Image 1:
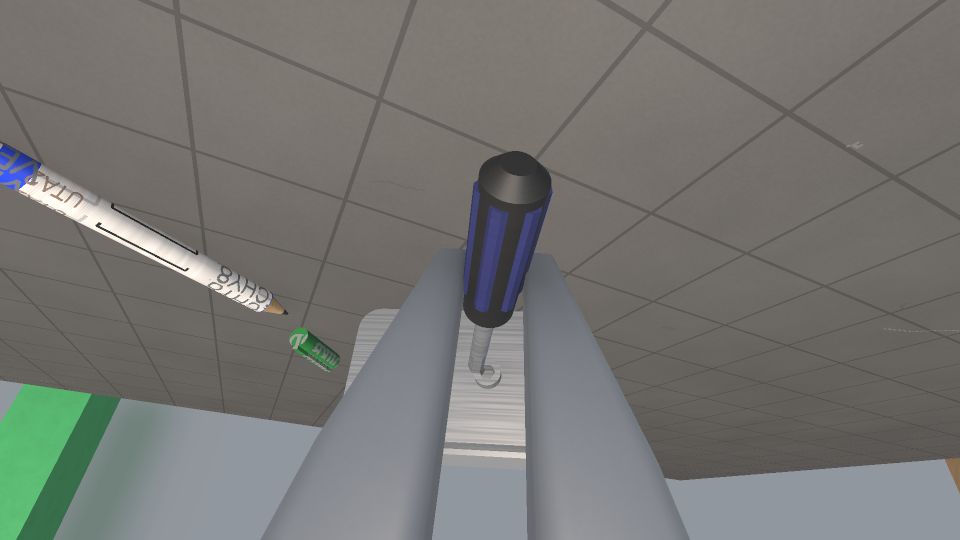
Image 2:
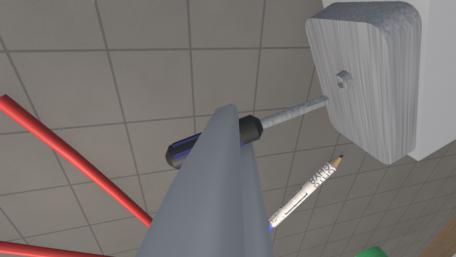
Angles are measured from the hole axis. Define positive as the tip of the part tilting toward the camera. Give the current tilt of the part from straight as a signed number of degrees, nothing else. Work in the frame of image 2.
-2.0
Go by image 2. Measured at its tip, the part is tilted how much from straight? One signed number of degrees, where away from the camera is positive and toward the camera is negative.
+2.0°
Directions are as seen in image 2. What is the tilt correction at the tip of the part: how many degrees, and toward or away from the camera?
2.0° toward the camera
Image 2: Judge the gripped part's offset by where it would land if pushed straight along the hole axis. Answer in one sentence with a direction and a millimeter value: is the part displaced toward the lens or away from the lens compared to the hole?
It is displaced 0.8 mm away from the lens.
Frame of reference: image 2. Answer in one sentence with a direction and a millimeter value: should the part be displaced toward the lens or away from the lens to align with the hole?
It should be displaced 0.8 mm toward the lens.
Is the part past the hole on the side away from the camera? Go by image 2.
Yes
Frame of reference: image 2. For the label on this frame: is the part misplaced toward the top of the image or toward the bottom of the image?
Bottom
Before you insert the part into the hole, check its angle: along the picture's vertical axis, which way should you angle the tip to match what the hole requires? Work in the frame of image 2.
Up
